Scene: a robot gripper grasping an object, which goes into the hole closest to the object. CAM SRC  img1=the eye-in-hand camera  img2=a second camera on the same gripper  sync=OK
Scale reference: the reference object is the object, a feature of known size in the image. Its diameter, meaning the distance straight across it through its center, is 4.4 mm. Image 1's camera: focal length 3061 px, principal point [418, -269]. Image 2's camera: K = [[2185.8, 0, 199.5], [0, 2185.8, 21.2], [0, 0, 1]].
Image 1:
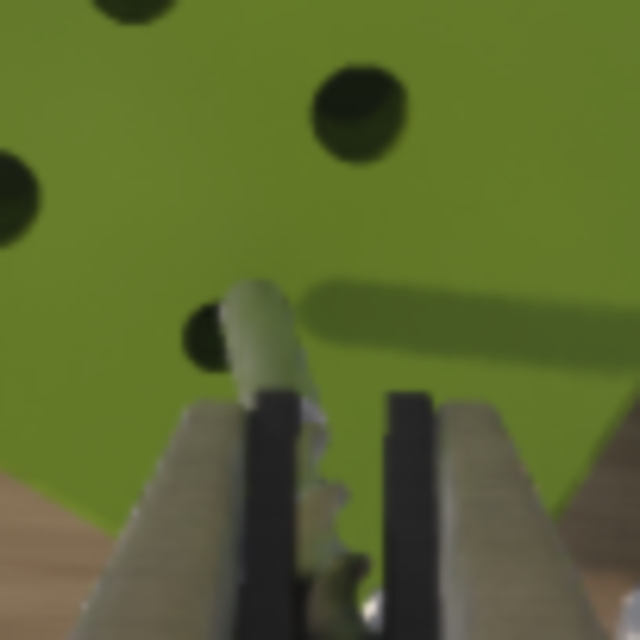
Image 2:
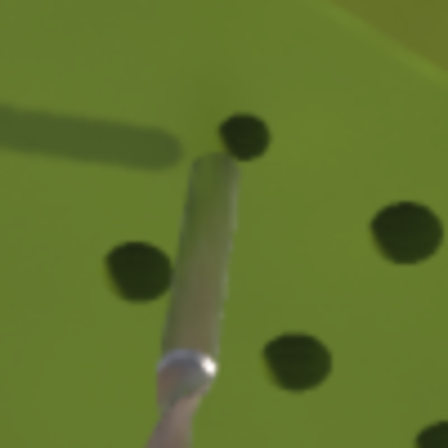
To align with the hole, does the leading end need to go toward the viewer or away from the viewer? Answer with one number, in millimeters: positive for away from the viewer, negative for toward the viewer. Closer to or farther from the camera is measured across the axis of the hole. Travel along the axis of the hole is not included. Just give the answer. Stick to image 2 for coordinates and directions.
-2.4
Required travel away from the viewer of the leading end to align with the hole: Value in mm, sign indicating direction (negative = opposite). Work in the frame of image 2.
-2.4
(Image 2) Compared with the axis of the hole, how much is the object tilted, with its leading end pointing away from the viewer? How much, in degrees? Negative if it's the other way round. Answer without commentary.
0
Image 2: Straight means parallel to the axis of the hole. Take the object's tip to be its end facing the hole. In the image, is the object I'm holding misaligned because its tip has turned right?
Yes
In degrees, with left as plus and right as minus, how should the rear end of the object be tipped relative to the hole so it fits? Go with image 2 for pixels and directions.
-2°
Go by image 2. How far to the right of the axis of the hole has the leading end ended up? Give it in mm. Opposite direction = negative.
-2.1
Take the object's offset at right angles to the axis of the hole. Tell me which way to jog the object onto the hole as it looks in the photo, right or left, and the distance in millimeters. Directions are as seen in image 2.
Right, 2.1 millimeters
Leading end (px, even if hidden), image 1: [254, 310]
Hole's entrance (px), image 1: [217, 338]
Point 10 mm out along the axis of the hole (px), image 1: [221, 378]
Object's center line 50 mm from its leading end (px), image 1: [323, 562]
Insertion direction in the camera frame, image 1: [-0.09, -0.05, 0.99]
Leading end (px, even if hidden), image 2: [216, 171]
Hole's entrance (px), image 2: [243, 137]
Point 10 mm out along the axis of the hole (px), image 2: [239, 200]
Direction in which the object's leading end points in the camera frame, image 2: [0.08, -0.46, 0.88]
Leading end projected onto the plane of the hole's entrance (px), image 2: [217, 159]
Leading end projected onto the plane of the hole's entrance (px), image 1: [253, 302]
